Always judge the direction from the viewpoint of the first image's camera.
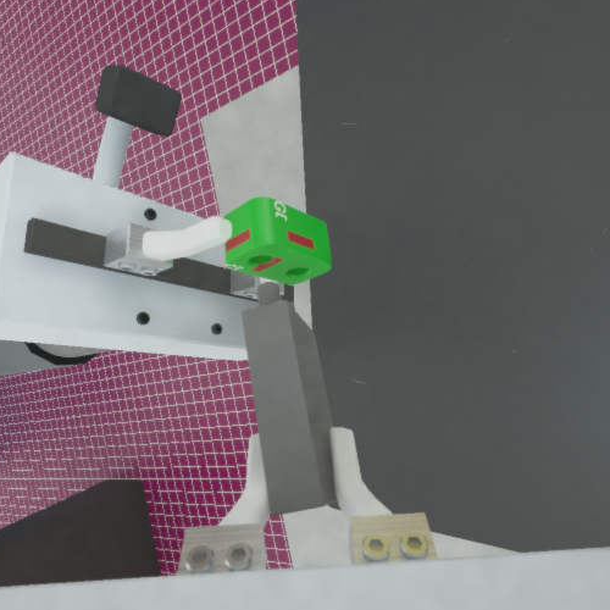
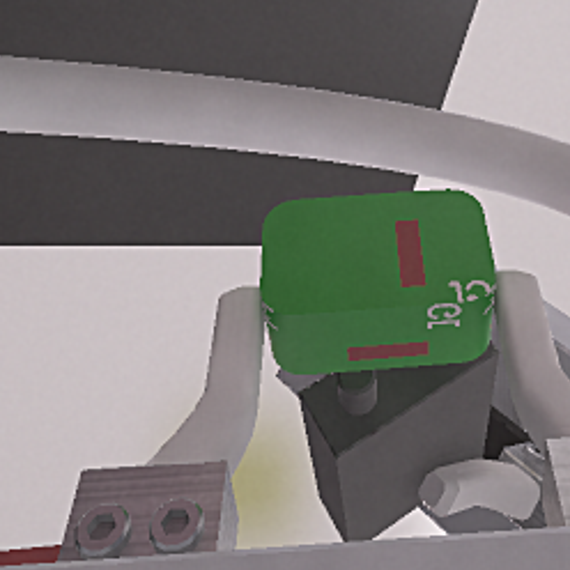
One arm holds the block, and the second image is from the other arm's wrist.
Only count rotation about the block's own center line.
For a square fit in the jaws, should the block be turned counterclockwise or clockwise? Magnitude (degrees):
14° clockwise
